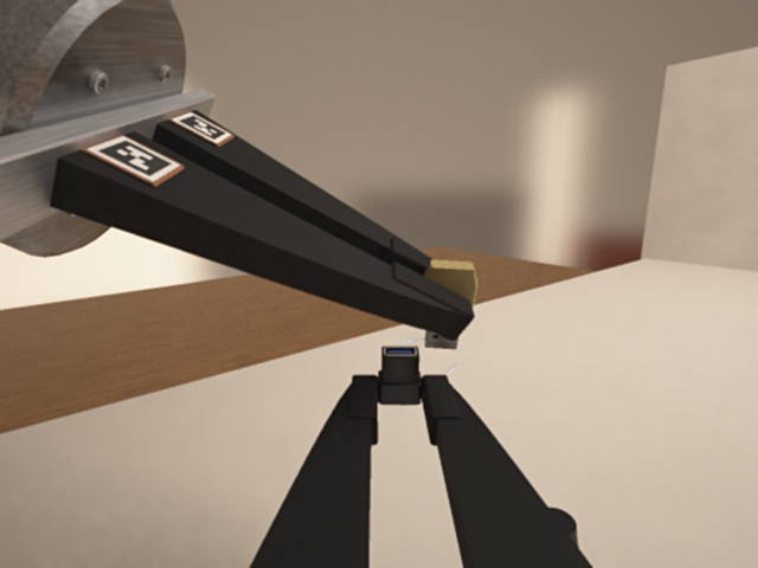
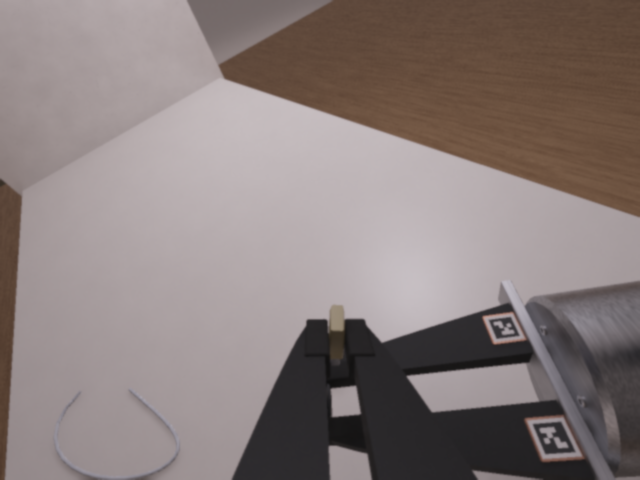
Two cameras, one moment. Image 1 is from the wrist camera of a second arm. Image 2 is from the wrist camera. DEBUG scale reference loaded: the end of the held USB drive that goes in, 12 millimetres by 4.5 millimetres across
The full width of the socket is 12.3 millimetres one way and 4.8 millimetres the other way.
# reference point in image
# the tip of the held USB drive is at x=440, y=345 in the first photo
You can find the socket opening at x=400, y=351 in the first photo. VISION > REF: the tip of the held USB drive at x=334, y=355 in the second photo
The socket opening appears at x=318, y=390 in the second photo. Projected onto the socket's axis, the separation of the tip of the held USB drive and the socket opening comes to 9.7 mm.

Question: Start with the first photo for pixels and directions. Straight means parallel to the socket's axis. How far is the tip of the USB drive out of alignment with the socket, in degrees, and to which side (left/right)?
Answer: 3 degrees, left
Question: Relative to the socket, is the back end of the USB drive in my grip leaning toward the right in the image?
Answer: Yes
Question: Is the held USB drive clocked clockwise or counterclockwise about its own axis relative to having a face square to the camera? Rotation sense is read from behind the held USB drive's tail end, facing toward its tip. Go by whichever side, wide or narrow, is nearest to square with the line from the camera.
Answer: Counterclockwise
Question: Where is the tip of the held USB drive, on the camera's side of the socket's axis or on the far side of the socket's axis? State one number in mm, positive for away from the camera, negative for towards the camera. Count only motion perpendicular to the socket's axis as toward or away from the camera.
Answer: -8.4
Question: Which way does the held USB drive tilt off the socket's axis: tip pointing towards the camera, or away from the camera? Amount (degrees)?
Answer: Away, 6°
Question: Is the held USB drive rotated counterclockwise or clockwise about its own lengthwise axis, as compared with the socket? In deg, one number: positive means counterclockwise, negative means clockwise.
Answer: -3
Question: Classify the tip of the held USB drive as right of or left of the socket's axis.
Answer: Right
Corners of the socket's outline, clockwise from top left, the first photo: x=385, y=347, x=414, y=348, x=415, y=354, x=385, y=354
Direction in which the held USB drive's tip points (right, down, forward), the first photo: [-0.03, 0.86, 0.50]
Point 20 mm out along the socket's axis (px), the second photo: x=313, y=374
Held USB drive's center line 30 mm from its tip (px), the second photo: x=336, y=323
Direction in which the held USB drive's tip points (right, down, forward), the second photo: [0.01, 0.74, 0.67]
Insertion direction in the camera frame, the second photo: [0.12, 0.71, 0.70]
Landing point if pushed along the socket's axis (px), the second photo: x=336, y=363
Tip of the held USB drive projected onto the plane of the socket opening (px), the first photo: x=438, y=366
